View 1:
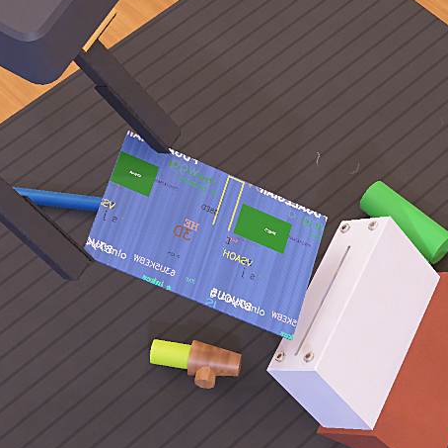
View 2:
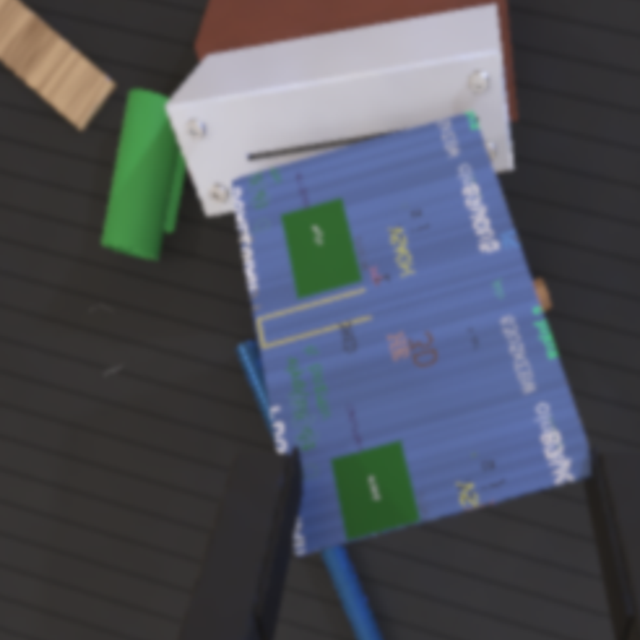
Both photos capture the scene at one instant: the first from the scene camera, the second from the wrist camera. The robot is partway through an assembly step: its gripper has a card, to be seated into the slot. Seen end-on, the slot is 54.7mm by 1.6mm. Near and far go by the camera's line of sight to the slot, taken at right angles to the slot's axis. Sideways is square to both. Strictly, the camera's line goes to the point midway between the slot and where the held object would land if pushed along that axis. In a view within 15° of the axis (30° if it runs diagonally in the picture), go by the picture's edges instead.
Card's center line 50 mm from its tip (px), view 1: (192,228)
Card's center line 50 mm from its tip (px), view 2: (402,341)
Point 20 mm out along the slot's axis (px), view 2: (351,174)
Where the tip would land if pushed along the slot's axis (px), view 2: (358,122)
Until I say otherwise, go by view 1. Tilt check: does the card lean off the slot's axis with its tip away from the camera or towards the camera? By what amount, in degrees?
Towards, 17 deg
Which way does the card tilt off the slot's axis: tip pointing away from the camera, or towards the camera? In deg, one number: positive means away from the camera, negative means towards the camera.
-17
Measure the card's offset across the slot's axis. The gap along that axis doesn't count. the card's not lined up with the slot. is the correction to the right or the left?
to the left
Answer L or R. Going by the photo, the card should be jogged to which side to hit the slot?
L
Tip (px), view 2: (351,145)
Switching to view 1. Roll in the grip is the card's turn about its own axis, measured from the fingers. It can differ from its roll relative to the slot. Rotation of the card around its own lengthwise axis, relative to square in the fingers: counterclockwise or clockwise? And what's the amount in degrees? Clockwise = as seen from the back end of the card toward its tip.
Counterclockwise, 7 deg
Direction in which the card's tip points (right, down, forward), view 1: [0.90, 0.38, 0.22]
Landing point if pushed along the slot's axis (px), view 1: (329,299)
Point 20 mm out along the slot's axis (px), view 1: (294,267)
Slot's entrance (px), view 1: (323,299)
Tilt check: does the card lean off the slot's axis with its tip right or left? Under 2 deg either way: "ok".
Right
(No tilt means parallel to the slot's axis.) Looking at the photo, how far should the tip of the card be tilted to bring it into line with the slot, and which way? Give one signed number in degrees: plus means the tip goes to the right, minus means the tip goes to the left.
-24°
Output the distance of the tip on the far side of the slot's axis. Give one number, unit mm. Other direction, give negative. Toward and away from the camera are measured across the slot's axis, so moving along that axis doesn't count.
-3.3
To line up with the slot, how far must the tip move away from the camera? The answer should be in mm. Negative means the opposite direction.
3.3
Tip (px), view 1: (309,277)
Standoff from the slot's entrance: 13.9 mm
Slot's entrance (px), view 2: (360,139)
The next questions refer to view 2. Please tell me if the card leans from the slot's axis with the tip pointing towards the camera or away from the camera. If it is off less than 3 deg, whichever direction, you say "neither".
Towards
